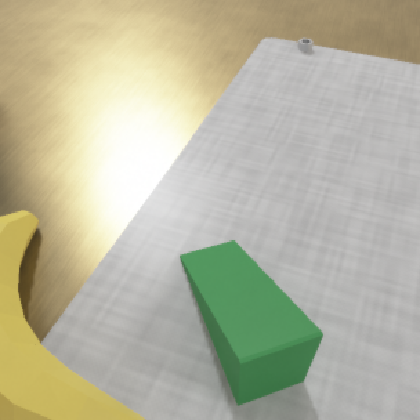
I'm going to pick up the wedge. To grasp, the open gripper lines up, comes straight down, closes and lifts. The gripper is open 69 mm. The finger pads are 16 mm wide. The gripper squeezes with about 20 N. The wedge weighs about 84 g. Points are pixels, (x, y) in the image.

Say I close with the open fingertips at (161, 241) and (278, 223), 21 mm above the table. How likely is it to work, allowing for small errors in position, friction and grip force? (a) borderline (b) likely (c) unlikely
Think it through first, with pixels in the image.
Way in: clear.
Between the pads: nothing. They close 10 mm short of it.
Answer: c
